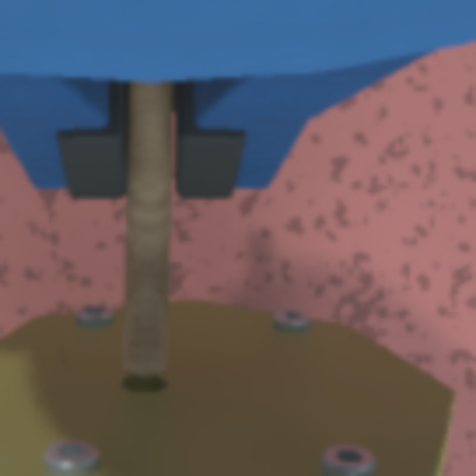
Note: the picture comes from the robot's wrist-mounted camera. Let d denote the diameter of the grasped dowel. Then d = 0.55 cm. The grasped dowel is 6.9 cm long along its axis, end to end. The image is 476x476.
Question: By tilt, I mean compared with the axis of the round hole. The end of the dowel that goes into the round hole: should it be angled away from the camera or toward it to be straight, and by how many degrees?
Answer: Away from the camera, 7°
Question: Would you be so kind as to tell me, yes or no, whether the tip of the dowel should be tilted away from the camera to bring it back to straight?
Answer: Yes
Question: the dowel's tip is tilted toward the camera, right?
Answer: yes
